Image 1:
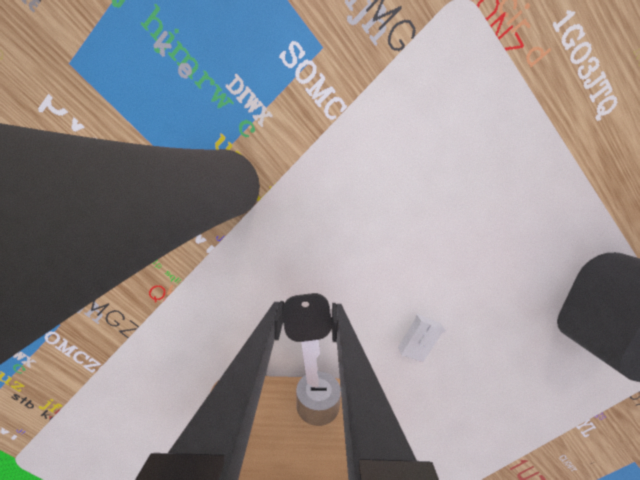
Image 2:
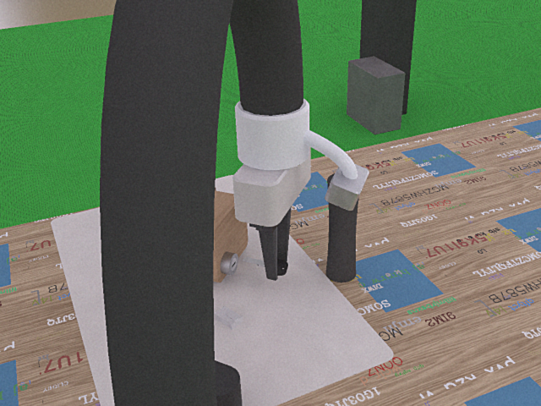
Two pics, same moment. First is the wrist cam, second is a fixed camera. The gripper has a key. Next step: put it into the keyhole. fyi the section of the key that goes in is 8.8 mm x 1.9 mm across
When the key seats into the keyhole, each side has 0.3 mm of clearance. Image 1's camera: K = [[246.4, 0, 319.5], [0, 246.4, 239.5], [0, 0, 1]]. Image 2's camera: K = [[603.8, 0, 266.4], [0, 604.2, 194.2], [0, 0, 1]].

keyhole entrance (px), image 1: (318, 389)
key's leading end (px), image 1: (316, 385)
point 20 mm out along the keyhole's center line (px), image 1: (319, 361)
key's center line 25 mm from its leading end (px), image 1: (310, 342)
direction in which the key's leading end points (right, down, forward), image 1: [0.11, 0.98, 0.17]
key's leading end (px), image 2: (243, 259)
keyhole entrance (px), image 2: (233, 264)
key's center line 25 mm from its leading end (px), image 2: (264, 264)
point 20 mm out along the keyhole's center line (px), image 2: (249, 267)
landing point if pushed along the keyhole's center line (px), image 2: (233, 257)
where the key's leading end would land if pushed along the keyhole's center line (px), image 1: (315, 402)

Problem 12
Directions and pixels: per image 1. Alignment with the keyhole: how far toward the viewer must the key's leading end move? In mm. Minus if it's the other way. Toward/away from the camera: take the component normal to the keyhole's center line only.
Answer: -8.5

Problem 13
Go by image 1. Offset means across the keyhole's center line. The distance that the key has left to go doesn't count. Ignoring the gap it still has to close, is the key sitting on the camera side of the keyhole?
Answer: Yes

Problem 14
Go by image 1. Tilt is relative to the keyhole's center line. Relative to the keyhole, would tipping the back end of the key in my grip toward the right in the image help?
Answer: Yes

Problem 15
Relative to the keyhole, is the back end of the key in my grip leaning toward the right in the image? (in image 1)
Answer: No

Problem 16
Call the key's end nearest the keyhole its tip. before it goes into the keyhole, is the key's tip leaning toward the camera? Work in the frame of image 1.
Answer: yes

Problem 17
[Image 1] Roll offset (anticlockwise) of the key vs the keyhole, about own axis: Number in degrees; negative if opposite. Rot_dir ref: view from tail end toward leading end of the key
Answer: 3

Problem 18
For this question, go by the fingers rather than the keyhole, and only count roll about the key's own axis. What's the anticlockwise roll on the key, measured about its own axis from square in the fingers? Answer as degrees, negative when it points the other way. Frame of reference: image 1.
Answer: 3

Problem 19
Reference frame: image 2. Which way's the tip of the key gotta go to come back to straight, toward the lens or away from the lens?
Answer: Away

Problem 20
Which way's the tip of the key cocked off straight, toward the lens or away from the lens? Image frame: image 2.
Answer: Toward

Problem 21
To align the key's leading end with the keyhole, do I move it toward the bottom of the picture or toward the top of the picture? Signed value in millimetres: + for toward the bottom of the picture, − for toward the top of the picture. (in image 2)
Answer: 7.6

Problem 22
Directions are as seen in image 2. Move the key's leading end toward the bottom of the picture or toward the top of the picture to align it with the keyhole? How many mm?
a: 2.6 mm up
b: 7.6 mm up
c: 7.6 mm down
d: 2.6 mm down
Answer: c
